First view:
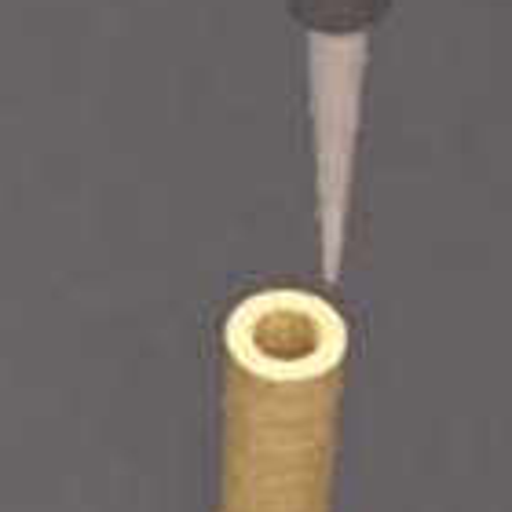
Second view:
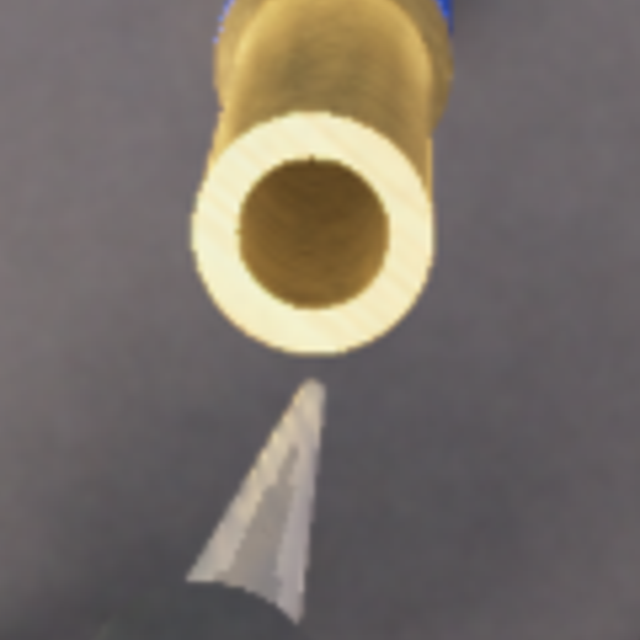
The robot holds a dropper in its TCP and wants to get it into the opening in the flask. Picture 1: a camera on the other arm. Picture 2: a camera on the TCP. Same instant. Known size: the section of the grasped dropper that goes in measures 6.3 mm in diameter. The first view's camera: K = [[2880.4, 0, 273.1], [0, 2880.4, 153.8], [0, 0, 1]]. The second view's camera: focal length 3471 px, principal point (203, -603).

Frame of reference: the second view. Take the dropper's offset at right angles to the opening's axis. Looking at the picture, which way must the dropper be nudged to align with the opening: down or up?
Up
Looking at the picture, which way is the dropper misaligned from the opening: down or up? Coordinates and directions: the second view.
Down
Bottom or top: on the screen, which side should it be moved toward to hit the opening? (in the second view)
top
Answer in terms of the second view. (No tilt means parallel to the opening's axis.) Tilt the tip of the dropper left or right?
Left
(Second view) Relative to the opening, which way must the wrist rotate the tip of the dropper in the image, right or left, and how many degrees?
Left, 4 degrees
